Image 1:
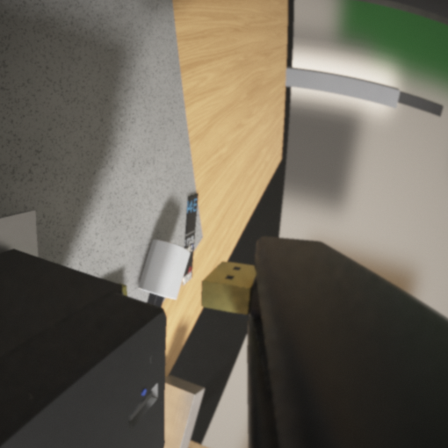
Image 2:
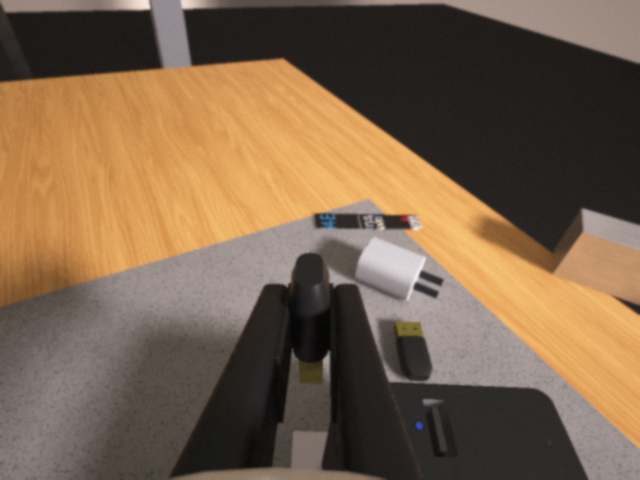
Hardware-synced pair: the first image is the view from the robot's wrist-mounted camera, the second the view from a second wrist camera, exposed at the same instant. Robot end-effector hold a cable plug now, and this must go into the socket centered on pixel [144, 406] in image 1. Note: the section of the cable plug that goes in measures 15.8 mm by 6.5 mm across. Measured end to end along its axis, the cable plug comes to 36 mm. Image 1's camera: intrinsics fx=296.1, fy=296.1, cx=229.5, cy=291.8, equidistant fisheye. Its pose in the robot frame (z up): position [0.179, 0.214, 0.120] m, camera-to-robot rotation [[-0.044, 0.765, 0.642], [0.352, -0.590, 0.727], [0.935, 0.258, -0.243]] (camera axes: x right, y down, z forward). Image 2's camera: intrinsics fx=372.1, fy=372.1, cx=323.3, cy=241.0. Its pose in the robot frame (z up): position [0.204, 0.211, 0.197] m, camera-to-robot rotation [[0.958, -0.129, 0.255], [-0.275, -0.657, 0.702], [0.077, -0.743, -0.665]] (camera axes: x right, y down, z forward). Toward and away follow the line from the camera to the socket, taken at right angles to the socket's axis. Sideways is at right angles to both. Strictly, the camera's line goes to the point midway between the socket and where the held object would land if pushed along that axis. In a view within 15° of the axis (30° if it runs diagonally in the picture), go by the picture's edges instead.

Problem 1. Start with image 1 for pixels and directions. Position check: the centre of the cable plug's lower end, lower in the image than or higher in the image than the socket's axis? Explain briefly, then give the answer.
Tip at (211, 281), socket at (144, 406)
Gap along the axis ≈ 12.1 mm
Pushed straight in, it lands at (169, 270)
Its miss has a component of 137.9 px toward the top of the picture
Scale that way ≈ 3.6 px/mm
Offset = 137.9 / 3.6 = 38.3 mm
Final answer: Higher

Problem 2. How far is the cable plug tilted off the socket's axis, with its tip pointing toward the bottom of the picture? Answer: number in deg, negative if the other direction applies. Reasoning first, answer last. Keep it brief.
Tip at (211, 281)
10 mm back along its center line: (251, 288)
If it were straight, that would be at (250, 292)
The difference has a component of 4.2 px toward the top of the picture
At about 3.99 px/mm, that's 4.2 / 3.99 = 1.1 mm
Its tail end leans asin(1.1 / 10) = 6° that way, so its tip points toward the bottom of the picture
Final answer: 6

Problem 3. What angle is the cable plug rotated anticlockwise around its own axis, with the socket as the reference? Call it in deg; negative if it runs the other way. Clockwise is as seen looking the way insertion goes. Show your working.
Across its tip, its midline runs from (211, 293) to (212, 269)
Matched to the socket, that would run from (211, 293) to (212, 269)
So it's rolled about 0°
Final answer: 0

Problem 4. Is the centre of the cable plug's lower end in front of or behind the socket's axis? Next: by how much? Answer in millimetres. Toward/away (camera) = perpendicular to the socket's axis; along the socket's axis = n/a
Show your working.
Image 1: tip at (211, 281), socket at (144, 406)
Image 2: tip at (312, 359), socket at (439, 426)
Let g be the gap along the axis, d the offset away from image 1's camera, and s the offset downward in image 1
s ≈ -38.3 mm
In image 1 it looks 2.3 mm out along the axis: 0.92 g + 0.37 d + 0.09 s = 2.3
In image 2 it looks -9.2 mm out along the axis: 0.49 g + 0.87 d + 0.05 s = -9.2
Solving: g = 12.4 mm, d = -15.4 mm
Final answer: In front, 15.4 mm
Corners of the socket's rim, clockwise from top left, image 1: (157, 382), (157, 398), (130, 431), (128, 416)
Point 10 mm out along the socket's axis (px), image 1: (173, 419)
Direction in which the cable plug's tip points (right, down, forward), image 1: [-0.96, -0.16, 0.21]
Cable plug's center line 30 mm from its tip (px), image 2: (309, 287)
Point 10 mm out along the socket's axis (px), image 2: (450, 412)
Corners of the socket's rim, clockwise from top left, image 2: (422, 399), (445, 400), (458, 457), (434, 456)
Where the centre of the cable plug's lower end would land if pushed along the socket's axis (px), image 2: (310, 380)

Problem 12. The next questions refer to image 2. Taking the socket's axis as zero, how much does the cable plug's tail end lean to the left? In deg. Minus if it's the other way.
6

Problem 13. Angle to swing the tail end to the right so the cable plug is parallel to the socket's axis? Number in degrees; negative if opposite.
6

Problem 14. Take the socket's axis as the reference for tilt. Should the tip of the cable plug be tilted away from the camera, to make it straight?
Yes

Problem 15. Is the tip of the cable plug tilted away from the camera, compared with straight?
No
